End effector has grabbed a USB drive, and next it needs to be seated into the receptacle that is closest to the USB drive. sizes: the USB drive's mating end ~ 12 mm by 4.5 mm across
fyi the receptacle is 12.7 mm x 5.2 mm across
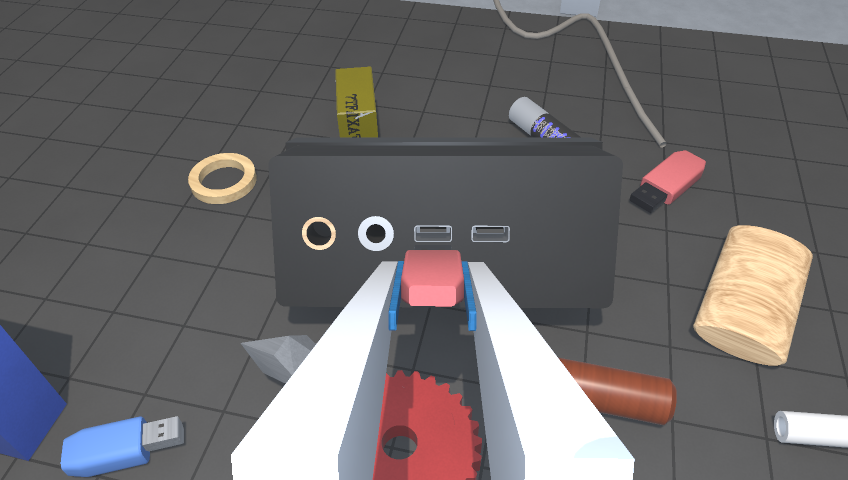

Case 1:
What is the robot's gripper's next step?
It's lined up and straight, so slide it straight in.
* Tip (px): (432, 251)
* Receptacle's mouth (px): (433, 233)
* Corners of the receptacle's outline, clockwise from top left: (415, 226), (450, 226), (450, 240), (415, 240)
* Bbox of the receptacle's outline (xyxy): [415, 226, 450, 240]
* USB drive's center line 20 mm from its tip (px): (432, 269)
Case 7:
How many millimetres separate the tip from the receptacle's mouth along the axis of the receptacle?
Hard to tell when looking along the axis: about 18 to 42 mm. A look from the side would help.
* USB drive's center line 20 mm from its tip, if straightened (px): (432, 269)
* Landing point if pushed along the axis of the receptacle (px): (433, 234)
